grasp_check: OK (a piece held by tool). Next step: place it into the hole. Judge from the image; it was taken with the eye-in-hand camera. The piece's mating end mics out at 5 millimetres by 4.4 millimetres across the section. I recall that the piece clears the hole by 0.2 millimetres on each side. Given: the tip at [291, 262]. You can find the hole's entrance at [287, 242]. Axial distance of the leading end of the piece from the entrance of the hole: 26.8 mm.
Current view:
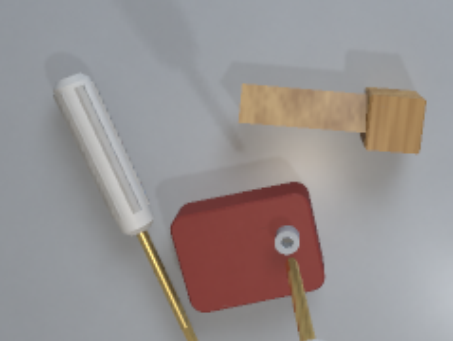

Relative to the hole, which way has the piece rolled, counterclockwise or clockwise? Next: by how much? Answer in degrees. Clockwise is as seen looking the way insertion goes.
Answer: Hard to tell from this view: somewhere between 22° clockwise and 19° counterclockwise. A closer look or another angle would help.
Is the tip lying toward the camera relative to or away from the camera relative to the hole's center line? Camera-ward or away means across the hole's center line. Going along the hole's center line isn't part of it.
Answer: Toward
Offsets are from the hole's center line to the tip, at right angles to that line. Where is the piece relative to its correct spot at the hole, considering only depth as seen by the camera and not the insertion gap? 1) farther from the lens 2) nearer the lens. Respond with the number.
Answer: 2
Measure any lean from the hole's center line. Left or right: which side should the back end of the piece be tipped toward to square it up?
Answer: Left
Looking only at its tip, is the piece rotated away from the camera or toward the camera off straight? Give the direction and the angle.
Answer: Toward the camera, 3°
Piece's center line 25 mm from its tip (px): [298, 294]
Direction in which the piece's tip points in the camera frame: [-0.18, -0.30, 0.94]
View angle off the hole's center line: 22°
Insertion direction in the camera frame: [-0.07, -0.25, 0.97]
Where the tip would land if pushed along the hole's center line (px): [292, 237]
